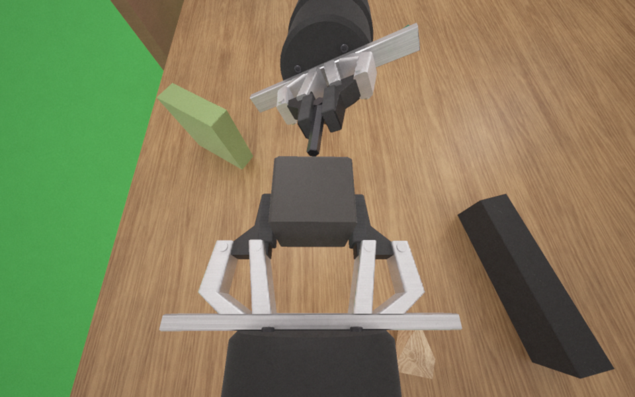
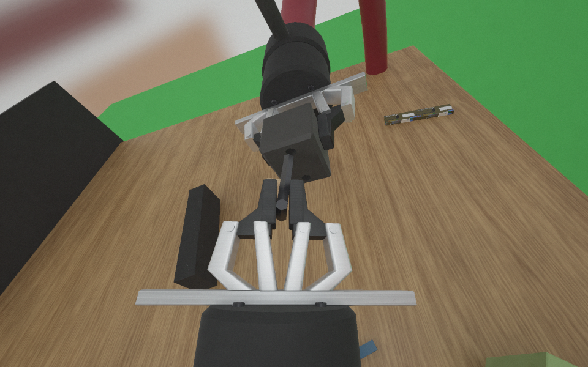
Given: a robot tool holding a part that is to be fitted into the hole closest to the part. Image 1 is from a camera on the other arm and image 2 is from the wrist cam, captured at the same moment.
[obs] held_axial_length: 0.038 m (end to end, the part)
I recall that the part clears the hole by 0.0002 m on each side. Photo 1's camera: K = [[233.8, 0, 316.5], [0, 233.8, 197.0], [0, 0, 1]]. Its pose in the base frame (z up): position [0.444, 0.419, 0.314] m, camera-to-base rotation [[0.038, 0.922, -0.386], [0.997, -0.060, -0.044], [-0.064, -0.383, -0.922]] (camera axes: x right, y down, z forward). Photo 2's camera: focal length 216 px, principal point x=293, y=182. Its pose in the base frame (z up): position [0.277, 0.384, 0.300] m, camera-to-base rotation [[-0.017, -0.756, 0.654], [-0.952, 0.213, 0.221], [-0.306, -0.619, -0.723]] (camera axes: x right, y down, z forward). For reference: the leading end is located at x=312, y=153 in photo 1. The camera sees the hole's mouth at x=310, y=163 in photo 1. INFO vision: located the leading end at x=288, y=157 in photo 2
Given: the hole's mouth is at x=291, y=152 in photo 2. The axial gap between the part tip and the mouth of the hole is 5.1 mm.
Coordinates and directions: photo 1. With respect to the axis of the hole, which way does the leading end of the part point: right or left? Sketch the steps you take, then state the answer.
Leading end at x=312, y=153
30 mm back along its center line: x=319, y=111
If it were straight, that would be at x=313, y=109
The difference has a component of 6.6 px right
At about 1.77 px/mm, that's 6.6 / 1.77 = 3.7 mm
Its back end leans asin(3.7 / 30) = 7° that way, so its leading end points left
Answer: left
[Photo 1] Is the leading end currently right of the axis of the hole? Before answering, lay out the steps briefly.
Leading end at x=312, y=153, hole at x=310, y=163
Gap along the axis ≈ 5.1 mm
Pushed straight in, it lands at x=312, y=161
Its miss has a component of 1.7 px right
Scale that way ≈ 1.99 px/mm
Offset = 1.7 / 1.99 = 0.9 mm
Answer: yes
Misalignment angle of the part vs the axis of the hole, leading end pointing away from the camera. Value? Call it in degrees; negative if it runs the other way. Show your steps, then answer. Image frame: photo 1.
Leading end at x=312, y=153
30 mm back along its center line: x=319, y=111
If it were straight, that would be at x=313, y=109
The difference has a component of 1.7 px away from the camera
At about 1.35 px/mm, that's 1.7 / 1.35 = 1.3 mm
Its back end leans asin(1.3 / 30) = 2° that way, so its leading end points towards the camera
Answer: -2
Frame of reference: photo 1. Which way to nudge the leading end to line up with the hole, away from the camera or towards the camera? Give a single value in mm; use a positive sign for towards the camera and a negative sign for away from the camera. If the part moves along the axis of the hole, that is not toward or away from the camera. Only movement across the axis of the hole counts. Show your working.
Photo 1: leading end at x=312, y=153, hole at x=310, y=163
Photo 2: leading end at x=288, y=157, hole at x=291, y=152
Let g be the gap along the axis, d the offset away from photo 1's camera, and s the offset to the right in photo 1
s ≈ 0.9 mm
In photo 1 it looks 5.0 mm out along the axis: 0.83 g - 0.55 d = 5.0
In photo 2 it looks 3.0 mm out along the axis: 0.7 g + 0.66 d + 0.29 s = 3.0
Solving: g = 5.2 mm, d = -1.3 mm
Answer: -1.3
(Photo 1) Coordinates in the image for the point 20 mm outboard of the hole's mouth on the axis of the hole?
x=311, y=132
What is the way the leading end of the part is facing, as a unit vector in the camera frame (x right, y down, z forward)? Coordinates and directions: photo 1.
[-0.12, 0.88, -0.46]
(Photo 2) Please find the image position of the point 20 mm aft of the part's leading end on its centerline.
x=285, y=184
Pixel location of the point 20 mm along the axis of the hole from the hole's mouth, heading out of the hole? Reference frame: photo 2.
x=290, y=176
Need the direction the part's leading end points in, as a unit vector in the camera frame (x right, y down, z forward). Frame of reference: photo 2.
[0.10, -0.84, 0.54]
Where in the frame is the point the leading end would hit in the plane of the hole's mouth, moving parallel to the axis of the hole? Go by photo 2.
x=289, y=151
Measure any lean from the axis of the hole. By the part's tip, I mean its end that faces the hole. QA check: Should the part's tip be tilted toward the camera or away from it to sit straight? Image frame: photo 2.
The tip should be tilted 5° away from the camera.
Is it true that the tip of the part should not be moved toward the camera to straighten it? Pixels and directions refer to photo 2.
Yes
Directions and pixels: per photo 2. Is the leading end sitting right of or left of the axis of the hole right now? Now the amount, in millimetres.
1.3 mm left
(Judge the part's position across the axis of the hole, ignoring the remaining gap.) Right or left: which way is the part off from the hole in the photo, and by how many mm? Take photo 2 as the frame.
Left, 1.3 mm
